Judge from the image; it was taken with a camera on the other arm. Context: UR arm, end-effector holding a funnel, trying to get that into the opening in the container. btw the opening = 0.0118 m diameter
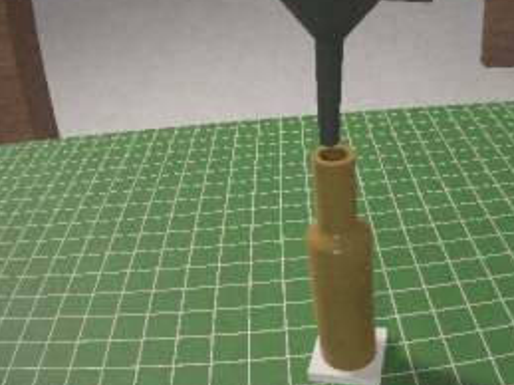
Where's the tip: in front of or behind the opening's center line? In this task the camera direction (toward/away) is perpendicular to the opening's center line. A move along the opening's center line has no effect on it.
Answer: In front
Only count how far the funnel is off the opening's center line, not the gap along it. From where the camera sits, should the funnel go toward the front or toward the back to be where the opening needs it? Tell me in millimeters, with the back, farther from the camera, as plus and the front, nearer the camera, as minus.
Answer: +3 mm
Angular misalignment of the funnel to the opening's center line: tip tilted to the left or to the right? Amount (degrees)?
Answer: 2° left
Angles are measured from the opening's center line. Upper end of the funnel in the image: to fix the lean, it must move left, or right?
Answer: left
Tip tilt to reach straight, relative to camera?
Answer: 14° toward the camera.
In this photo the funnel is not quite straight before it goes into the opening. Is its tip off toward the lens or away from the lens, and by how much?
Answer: Away from the lens, 14°
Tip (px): (329, 140)
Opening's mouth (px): (333, 154)
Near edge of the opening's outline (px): (334, 161)
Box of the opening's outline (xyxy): [318, 147, 348, 161]
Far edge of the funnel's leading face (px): (328, 133)
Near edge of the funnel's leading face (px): (329, 146)
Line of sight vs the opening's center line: 62°
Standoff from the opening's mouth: 8 mm
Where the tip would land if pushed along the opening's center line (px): (330, 158)
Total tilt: 15°
